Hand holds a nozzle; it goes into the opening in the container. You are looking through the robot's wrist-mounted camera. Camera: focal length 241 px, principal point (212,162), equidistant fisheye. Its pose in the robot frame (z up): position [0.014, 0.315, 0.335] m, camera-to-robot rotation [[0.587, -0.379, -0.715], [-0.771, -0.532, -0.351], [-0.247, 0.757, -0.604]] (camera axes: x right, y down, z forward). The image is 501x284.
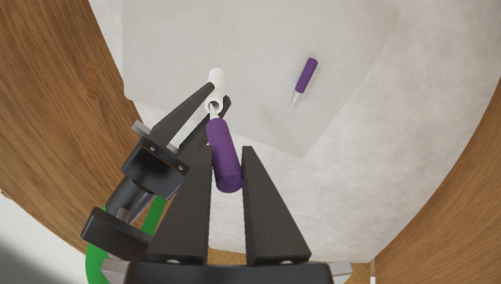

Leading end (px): (210,104)
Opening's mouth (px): (213,106)
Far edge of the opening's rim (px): (213,111)
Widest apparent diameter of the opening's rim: 12 px
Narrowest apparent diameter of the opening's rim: 11 px
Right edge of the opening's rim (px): (219,106)
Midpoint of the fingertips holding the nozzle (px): (227,157)
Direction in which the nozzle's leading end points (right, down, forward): [-0.12, -0.64, 0.76]
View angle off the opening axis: 23°
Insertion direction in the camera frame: [0.04, -0.59, 0.81]
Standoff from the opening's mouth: 6.2 mm
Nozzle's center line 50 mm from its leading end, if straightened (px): (207,133)
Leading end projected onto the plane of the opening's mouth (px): (211,101)
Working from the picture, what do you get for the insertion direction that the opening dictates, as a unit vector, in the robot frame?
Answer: [-0.33, 0.00, -0.94]
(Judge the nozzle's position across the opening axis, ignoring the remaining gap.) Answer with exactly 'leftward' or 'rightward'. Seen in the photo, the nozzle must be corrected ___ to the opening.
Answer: rightward
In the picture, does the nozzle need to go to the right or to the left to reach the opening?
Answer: It needs to go to the right.
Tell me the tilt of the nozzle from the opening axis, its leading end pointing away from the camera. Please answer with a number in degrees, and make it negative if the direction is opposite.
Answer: -3
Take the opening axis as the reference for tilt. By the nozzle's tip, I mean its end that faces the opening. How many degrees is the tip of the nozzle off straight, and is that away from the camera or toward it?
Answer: 3°, toward the camera
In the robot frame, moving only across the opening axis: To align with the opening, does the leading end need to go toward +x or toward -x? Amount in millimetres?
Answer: -x, 1.8 mm
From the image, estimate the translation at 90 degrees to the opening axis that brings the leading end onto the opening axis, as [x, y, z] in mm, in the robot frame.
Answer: [-1.8, -4.4, 0.6]
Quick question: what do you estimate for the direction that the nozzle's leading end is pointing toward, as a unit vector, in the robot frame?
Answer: [-0.37, 0.17, -0.91]
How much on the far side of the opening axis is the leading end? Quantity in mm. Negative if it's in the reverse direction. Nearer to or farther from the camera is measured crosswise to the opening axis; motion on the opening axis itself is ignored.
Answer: -4.0
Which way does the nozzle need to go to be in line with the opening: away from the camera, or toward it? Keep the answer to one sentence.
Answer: It needs to go away from the camera.
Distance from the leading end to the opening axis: 4.7 mm
